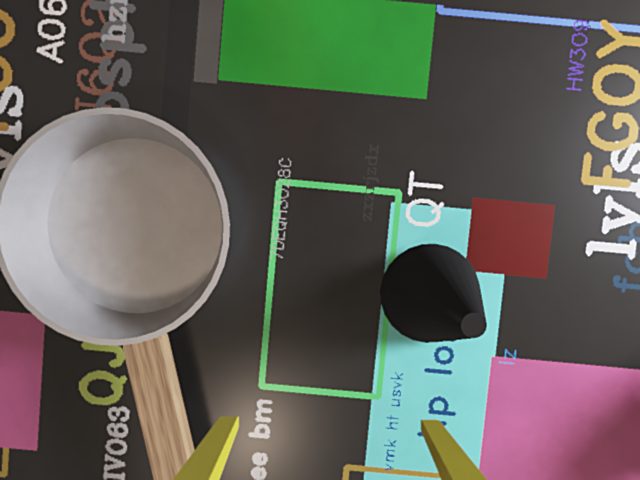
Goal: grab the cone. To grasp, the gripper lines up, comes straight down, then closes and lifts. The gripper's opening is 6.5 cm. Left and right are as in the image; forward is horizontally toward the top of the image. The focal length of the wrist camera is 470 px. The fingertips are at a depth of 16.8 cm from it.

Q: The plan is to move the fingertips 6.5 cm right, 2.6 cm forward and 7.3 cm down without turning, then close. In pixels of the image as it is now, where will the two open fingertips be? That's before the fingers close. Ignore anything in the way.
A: [392, 308] and [519, 310]

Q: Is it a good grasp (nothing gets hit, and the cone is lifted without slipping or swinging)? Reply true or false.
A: true

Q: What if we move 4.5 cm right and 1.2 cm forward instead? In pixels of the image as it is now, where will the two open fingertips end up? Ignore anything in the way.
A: [365, 387] and [548, 390]

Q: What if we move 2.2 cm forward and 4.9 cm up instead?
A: [202, 419] and [461, 423]
